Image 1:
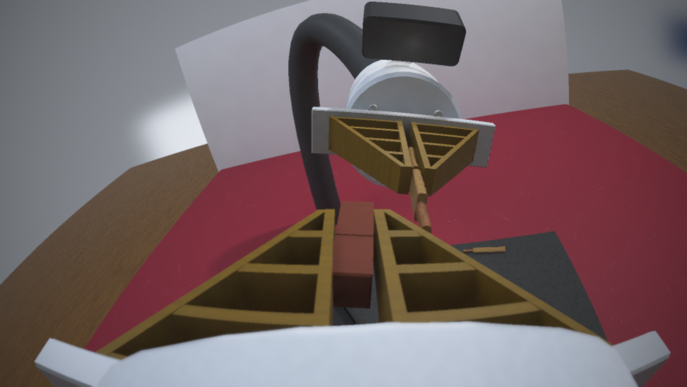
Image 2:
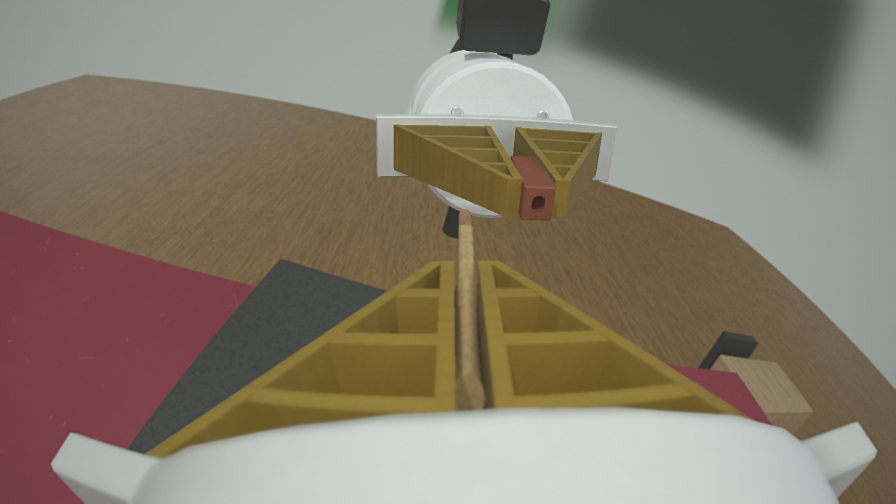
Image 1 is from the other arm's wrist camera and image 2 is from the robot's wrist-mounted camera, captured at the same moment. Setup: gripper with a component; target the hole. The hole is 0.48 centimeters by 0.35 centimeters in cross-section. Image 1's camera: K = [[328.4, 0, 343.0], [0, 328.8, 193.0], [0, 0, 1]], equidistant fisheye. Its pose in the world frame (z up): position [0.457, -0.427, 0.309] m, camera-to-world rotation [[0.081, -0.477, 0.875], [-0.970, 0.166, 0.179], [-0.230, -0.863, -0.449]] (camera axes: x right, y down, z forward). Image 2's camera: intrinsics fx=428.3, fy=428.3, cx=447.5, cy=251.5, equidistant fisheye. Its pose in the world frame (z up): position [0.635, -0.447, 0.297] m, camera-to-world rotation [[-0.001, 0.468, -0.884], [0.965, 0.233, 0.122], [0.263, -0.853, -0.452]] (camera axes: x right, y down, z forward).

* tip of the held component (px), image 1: [426, 232]
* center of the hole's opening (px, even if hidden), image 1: [357, 216]
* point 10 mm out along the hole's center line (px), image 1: [359, 198]
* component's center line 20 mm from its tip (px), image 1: [419, 200]
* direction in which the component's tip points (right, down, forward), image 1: [-0.11, 0.42, -0.90]
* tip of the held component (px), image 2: [465, 216]
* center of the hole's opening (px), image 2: [538, 204]
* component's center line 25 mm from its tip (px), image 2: [465, 268]
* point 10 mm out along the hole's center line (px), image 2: [545, 219]
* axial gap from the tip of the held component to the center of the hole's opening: 0.2 mm
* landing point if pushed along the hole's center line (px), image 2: [465, 215]
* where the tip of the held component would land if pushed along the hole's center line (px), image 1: [426, 232]

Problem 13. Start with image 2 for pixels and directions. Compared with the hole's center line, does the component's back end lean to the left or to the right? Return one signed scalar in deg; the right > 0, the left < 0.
-2

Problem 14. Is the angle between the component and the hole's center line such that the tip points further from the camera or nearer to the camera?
nearer

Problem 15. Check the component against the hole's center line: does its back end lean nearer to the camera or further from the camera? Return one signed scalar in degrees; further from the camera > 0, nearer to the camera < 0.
+2

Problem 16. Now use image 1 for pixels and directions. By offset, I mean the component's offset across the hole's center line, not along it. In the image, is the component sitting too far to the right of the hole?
Yes

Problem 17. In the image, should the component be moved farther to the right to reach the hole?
No
